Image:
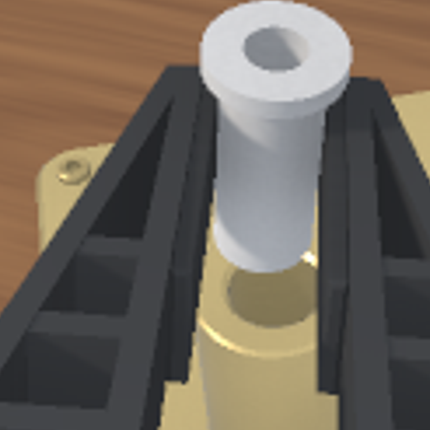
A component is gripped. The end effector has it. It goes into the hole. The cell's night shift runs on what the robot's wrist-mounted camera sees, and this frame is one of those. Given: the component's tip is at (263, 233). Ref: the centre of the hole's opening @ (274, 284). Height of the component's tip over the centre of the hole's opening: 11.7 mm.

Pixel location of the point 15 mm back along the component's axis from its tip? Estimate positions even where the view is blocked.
(271, 121)
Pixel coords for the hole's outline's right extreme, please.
(322, 280)
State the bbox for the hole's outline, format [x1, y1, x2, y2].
[227, 248, 322, 323]
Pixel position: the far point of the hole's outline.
(271, 248)
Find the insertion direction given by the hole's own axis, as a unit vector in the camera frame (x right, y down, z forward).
[0.05, 0.77, 0.64]
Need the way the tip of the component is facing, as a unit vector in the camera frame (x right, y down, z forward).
[-0.05, 0.76, 0.65]
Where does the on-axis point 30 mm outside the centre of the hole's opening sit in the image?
(258, 67)
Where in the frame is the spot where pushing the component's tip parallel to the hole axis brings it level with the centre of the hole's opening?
(269, 311)
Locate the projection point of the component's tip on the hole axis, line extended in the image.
(268, 207)
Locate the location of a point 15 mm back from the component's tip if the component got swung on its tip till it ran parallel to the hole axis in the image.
(253, 120)
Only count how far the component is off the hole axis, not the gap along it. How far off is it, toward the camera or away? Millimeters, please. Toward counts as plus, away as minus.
+3 mm
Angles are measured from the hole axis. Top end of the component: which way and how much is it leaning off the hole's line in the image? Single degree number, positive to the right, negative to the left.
6°
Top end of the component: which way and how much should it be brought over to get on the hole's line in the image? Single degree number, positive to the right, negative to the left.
-6°
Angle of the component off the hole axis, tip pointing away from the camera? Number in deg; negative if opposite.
1
